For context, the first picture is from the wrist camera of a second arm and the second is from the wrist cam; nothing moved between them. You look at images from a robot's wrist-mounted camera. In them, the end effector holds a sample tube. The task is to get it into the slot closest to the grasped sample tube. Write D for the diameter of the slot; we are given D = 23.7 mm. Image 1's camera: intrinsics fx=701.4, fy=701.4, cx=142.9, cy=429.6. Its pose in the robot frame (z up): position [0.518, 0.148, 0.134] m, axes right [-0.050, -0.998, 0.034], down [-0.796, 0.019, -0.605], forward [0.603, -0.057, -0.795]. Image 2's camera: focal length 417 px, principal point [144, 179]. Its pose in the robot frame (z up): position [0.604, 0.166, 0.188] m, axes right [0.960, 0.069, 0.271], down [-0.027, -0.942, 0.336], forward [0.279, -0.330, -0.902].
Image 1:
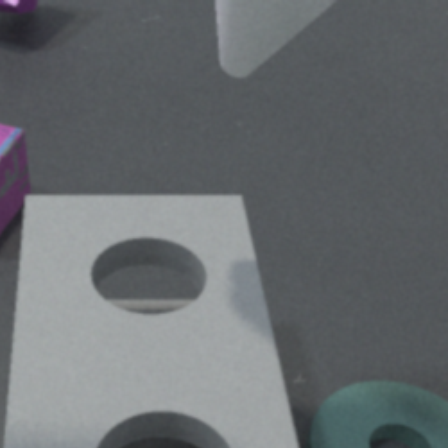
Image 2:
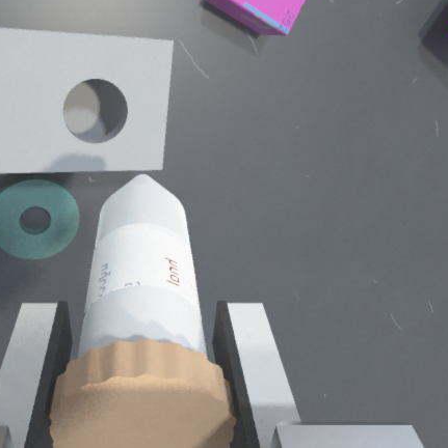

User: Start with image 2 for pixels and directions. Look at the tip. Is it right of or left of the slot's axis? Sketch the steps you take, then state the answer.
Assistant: Tip at [142, 182], slot at [95, 111]
Gap along the axis ≈ 38.1 mm
Pushed straight in, it lands at [115, 147]
Its miss has a component of 18.4 px right
Scale that way ≈ 2.68 px/mm
Offset = 18.4 / 2.68 = 6.9 mm
Answer: Right
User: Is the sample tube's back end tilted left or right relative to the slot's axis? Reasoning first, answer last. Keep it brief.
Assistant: Tip at [142, 182]
50 mm back along its center line: [142, 314]
If it were straight, that would be at [214, 273]
The difference has a component of 67.0 px left
At about 5.07 px/mm, that's 67.0 / 5.07 = 13.2 mm
Its back end leans asin(13.2 / 50) = 15° that way, so its tip points right
Answer: Left
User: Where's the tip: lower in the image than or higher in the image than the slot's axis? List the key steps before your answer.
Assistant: Tip at [142, 182], slot at [95, 111]
Gap along the axis ≈ 38.1 mm
Pushed straight in, it lands at [115, 147]
Its miss has a component of 37.1 px down in the image
Scale that way ≈ 2.65 px/mm
Offset = 37.1 / 2.65 = 14.0 mm
Answer: Lower
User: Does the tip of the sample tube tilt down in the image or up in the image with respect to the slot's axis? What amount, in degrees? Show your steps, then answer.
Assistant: Tip at [142, 182]
50 mm back along its center line: [142, 314]
If it were straight, that would be at [214, 273]
The difference has a component of 37.3 px down in the image
At about 4.45 px/mm, that's 37.3 / 4.45 = 8.4 mm
Its back end leans asin(8.4 / 50) = 10° that way, so its tip points up in the image
Answer: Up, 10°
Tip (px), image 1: [235, 65]
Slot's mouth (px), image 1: [148, 274]
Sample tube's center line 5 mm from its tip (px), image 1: [246, 39]
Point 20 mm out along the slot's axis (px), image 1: [153, 187]
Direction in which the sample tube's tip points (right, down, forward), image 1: [-0.23, 0.38, 0.90]
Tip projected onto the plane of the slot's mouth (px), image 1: [210, 249]
